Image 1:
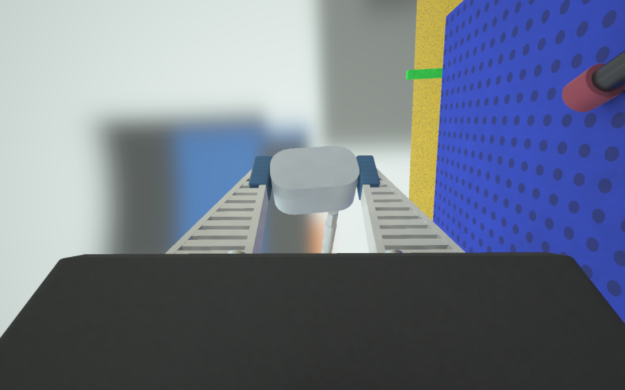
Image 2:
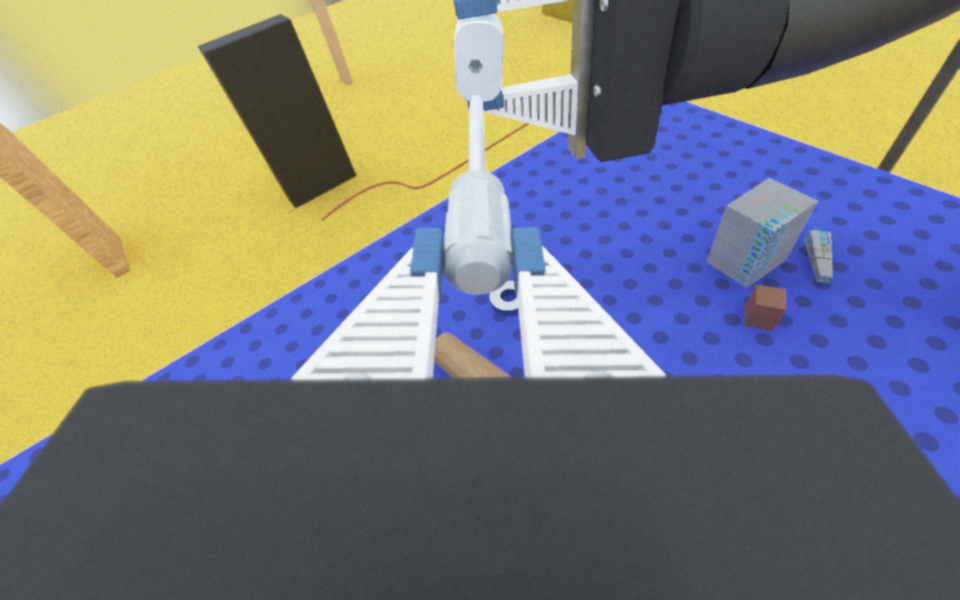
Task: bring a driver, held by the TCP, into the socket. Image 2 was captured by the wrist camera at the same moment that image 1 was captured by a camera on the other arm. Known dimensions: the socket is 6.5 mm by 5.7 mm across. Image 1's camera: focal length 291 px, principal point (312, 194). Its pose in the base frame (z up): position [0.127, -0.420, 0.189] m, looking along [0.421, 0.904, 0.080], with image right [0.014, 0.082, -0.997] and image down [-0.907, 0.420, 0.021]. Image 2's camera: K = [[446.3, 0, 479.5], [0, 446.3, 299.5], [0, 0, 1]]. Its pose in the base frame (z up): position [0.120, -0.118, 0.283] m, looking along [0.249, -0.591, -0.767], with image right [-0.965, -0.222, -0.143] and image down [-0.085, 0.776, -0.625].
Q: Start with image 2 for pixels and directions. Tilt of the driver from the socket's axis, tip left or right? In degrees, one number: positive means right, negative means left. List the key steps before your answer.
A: Tip at (476, 100)
50 mm back along its center line: (476, 155)
If it were straight, that would be at (474, 159)
The difference has a component of 1.9 px right
At about 2.89 px/mm, that's 1.9 / 2.89 = 0.7 mm
Its tail end leans asin(0.7 / 50) = 1° that way, so its tip points left
Answer: -1

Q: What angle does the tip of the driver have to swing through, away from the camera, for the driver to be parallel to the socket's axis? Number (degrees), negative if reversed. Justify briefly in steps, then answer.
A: Tip at (476, 100)
50 mm back along its center line: (476, 155)
If it were straight, that would be at (474, 159)
The difference has a component of 3.8 px towards the camera
At about 2.67 px/mm, that's 3.8 / 2.67 = 1.4 mm
Its tail end leans asin(1.4 / 50) = 2° that way, so its tip points away from the camera
Answer: -2

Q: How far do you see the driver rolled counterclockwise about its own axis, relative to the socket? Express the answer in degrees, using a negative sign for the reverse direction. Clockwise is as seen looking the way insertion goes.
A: 12

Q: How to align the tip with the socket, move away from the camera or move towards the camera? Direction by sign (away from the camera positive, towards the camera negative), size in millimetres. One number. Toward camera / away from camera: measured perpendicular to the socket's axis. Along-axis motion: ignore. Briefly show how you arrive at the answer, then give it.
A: Image 2: tip at (476, 100), socket at (475, 66)
Image 1: tip at (333, 211), socket at (315, 190)
Let g be the gap along the axis, d the offset away from image 2's camera, and s the offset to the right in image 2
s ≈ 0.8 mm
In image 2 it looks 12.9 mm out along the axis: 0.32 g + 0.95 d - 0.01 s = 12.9
In image 1 it looks 9.5 mm out along the axis: 0.63 g - 0.14 d + 0.76 s = 9.5
Solving: g = 15.9 mm, d = 8.2 mm
Answer: -8.2

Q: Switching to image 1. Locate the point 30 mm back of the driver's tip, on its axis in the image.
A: (328, 243)

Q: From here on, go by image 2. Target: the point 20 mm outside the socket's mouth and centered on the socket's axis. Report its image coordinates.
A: (474, 84)

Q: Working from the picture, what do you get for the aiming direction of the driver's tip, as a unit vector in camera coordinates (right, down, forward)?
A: [-0.01, -0.70, 0.72]

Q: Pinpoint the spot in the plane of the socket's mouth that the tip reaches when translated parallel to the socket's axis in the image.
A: (476, 86)

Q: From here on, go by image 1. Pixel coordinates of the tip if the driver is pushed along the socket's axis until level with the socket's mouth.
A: (335, 189)
